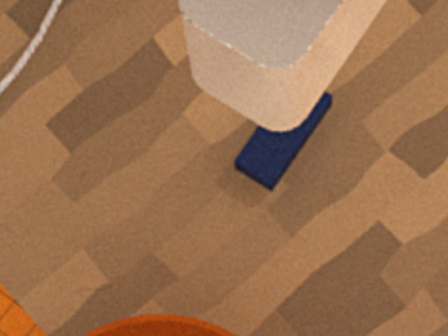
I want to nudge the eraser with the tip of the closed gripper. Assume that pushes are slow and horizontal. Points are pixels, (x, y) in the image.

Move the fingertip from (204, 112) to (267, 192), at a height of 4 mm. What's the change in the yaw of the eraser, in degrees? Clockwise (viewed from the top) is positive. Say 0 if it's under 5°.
-40
